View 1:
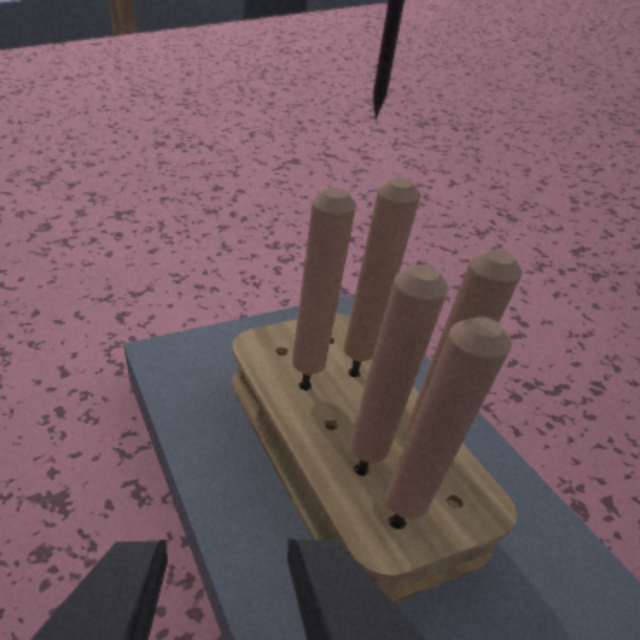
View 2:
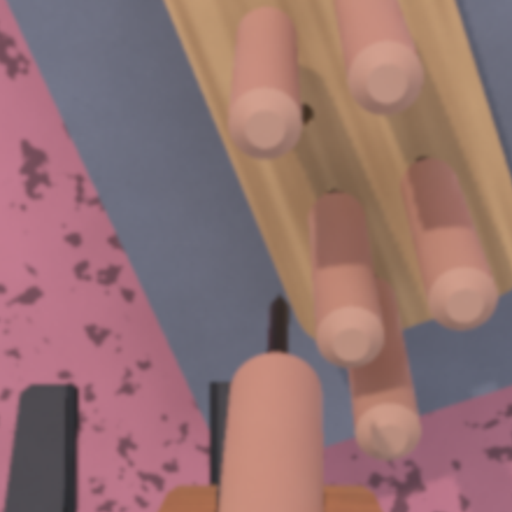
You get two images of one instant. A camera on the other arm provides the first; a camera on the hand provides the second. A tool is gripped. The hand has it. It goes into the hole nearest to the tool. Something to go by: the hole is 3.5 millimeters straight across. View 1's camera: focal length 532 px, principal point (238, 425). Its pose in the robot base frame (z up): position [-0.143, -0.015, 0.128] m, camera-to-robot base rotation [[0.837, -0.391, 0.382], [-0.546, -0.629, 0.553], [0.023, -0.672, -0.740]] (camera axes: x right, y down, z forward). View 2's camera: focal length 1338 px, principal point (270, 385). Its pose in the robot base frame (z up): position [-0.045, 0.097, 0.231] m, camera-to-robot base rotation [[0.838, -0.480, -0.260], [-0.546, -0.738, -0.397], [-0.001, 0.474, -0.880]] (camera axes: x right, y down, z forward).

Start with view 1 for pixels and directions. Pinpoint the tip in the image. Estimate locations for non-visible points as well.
(375, 118)

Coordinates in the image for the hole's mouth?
(331, 424)

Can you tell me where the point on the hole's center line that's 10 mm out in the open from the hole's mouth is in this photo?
(338, 395)

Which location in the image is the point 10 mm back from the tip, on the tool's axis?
(389, 37)

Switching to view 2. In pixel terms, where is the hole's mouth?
(301, 115)

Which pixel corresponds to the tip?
(279, 295)

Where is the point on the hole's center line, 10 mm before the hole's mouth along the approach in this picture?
(303, 135)

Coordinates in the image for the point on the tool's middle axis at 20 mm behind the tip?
(276, 384)

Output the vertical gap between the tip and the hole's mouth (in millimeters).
67.8

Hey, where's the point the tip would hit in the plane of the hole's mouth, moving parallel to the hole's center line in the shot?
(277, 110)

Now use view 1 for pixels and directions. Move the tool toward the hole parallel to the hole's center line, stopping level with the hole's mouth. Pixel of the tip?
(316, 422)

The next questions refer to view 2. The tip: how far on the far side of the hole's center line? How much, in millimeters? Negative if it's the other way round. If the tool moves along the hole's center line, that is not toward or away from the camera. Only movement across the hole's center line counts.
-0.9
